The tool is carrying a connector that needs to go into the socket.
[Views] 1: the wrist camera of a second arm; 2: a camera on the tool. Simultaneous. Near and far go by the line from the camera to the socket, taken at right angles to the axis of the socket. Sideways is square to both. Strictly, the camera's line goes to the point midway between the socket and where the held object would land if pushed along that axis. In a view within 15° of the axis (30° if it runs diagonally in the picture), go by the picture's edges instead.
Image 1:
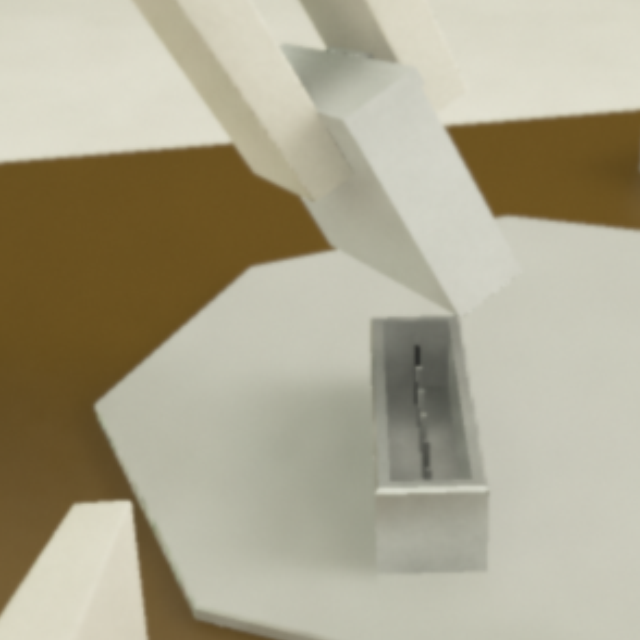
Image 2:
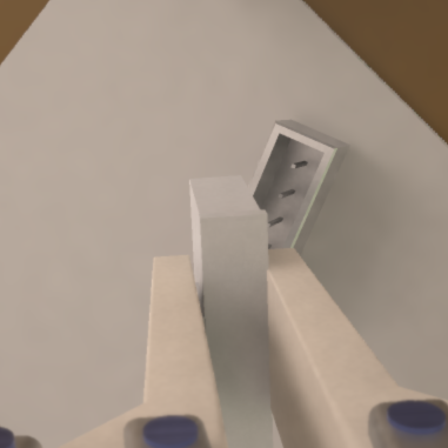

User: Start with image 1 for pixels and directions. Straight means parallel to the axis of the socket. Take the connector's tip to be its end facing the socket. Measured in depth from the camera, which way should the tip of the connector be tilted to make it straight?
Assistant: Toward the camera
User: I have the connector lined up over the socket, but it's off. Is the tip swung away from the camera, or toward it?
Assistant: Away from the camera.
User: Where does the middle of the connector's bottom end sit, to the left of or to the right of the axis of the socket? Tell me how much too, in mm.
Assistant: 0 mm
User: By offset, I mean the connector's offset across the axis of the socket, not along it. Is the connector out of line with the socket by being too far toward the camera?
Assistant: No
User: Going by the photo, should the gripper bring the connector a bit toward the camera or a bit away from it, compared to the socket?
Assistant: A bit toward the camera, 6 mm.
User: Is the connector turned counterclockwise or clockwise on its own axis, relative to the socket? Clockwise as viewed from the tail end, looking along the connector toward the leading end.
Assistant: counterclockwise
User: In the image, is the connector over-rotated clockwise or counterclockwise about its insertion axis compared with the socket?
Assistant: counterclockwise
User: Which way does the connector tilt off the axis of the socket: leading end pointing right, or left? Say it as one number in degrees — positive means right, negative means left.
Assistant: 27.3
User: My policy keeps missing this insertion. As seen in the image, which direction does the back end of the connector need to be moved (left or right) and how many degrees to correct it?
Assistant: Right, 27.3 degrees
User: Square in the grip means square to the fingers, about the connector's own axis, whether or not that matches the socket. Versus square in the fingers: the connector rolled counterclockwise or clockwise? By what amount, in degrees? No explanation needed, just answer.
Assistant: 0.0 deg
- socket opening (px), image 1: (422, 391)
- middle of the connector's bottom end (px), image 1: (417, 258)
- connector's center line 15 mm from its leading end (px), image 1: (356, 156)
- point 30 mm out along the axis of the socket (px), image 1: (420, 155)
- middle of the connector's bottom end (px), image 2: (219, 287)
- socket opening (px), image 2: (259, 240)
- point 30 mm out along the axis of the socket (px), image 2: (199, 270)
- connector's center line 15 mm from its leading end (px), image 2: (229, 322)
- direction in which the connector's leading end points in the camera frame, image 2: [0.00, -0.27, 0.96]
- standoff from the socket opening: 15 mm
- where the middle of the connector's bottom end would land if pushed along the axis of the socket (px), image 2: (247, 270)
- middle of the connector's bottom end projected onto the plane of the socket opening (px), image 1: (418, 367)
